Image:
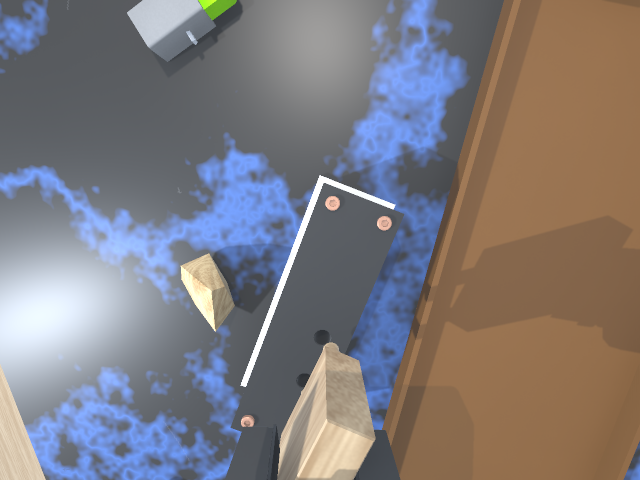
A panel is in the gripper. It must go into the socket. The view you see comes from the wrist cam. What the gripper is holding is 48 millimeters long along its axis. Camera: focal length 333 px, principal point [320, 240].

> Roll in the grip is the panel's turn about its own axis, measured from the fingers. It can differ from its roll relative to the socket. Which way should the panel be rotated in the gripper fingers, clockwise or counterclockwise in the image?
Counterclockwise

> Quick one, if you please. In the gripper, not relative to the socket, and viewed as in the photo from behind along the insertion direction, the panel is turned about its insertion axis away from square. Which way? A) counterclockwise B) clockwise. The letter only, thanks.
B

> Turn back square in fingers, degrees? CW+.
-23°

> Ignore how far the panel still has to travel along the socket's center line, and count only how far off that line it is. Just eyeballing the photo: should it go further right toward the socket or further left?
It should go further left.

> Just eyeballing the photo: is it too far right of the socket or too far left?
It's too far right.

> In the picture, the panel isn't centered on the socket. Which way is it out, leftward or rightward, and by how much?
Rightward, 2 mm

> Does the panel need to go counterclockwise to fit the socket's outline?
Yes

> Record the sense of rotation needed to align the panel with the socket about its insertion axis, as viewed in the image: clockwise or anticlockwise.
anticlockwise

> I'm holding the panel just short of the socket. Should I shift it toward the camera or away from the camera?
I should shift it toward the camera.

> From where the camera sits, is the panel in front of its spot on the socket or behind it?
behind
